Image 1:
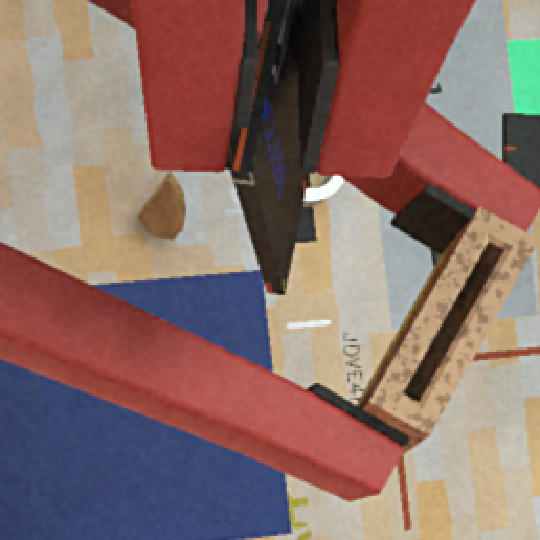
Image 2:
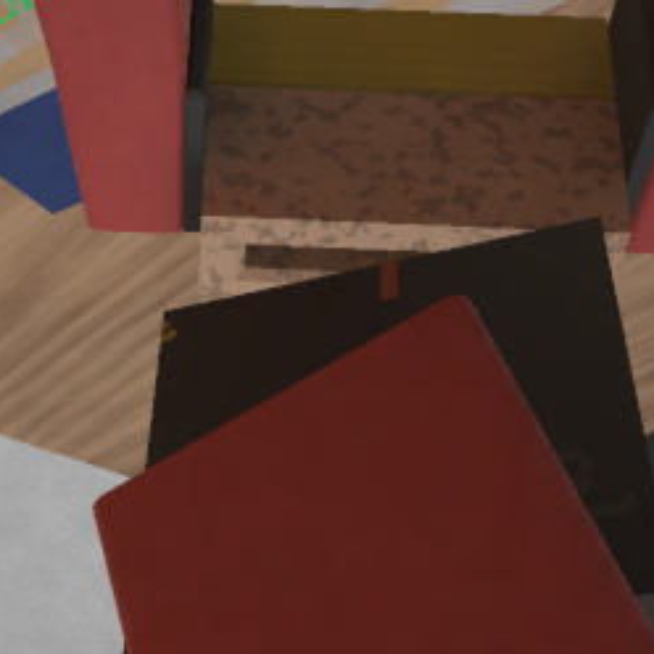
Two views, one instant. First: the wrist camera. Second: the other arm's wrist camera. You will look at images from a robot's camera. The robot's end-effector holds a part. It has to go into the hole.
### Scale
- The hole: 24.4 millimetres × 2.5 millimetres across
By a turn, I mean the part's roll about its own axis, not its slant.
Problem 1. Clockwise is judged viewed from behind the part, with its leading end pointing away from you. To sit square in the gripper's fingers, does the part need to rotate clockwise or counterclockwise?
Counterclockwise
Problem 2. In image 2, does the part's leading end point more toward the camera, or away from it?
Away
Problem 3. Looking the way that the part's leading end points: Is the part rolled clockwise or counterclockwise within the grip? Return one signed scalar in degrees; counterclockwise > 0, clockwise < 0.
-11
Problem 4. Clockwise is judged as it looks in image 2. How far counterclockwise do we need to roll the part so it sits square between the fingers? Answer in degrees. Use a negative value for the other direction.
11
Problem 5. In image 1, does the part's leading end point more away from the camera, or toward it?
Away
